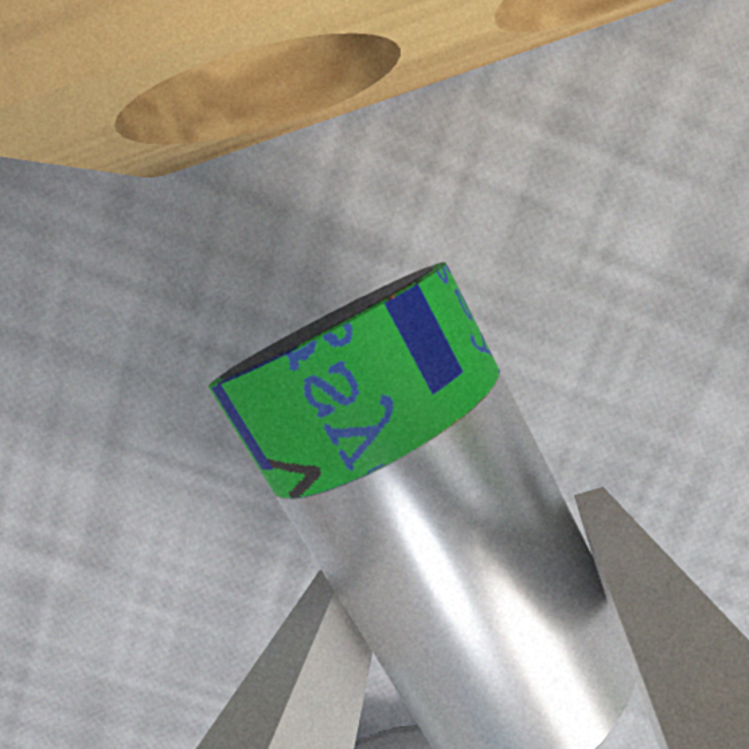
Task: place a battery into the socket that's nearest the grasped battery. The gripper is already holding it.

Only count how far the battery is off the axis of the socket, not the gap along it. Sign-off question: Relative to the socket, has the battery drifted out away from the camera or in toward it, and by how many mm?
In toward the camera, 1.7 mm

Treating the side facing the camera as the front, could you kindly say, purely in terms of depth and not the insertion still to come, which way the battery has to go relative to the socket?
Toward the back

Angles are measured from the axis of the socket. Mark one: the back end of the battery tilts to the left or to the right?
right

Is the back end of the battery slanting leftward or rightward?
It slants rightward.

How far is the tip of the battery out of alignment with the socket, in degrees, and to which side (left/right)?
8.4 degrees, left

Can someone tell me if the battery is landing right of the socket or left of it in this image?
It's landing left of it.

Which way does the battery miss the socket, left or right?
left

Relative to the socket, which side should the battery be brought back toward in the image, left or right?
Right
